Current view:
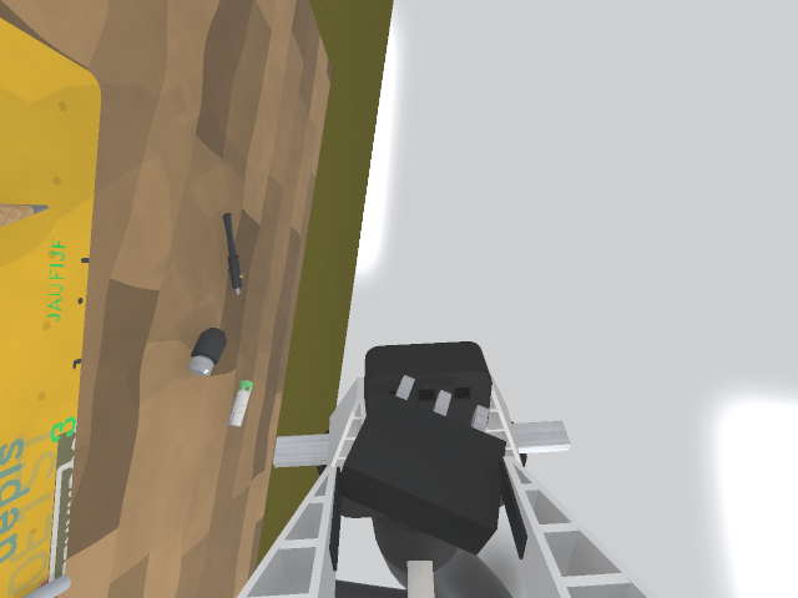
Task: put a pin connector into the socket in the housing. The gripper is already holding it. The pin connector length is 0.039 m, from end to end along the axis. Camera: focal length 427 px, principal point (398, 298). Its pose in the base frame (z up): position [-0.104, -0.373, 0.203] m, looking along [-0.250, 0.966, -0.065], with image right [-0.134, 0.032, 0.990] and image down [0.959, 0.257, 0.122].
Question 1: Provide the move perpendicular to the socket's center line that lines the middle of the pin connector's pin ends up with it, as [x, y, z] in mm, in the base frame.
[6.2, 5.3, -3.9]

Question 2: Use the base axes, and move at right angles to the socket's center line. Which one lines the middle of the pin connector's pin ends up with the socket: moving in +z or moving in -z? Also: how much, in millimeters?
-z, 4 mm

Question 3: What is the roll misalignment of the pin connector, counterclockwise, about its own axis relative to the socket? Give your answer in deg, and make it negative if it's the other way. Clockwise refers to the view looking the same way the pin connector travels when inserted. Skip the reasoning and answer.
-16

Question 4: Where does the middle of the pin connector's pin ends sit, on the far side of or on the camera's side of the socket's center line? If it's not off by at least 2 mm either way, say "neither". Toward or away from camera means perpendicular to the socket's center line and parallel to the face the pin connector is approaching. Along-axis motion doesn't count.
Camera's side

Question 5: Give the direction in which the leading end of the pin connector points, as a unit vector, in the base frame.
[-0.73, 0.67, 0.17]

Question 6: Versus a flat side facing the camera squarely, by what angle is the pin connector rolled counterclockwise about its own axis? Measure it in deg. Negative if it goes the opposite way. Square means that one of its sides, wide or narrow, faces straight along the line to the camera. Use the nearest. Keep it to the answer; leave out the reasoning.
-6

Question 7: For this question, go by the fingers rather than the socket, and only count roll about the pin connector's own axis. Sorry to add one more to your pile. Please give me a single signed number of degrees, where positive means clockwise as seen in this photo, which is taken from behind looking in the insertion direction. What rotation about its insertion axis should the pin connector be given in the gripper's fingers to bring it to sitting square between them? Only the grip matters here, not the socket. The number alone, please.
-16

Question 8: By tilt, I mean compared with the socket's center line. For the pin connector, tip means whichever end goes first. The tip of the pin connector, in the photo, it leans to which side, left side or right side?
right

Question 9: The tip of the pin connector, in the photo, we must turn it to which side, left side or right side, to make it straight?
left

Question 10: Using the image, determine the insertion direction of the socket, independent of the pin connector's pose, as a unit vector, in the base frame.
[-0.70, 0.70, -0.16]
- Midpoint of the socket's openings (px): (426, 396)
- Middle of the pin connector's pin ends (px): (444, 395)
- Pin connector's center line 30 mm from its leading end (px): (420, 478)
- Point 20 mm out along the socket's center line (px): (433, 444)
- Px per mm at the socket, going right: 3.0
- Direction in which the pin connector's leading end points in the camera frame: [0.28, -0.51, 0.81]
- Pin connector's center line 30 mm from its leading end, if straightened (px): (461, 481)
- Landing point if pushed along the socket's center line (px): (440, 378)
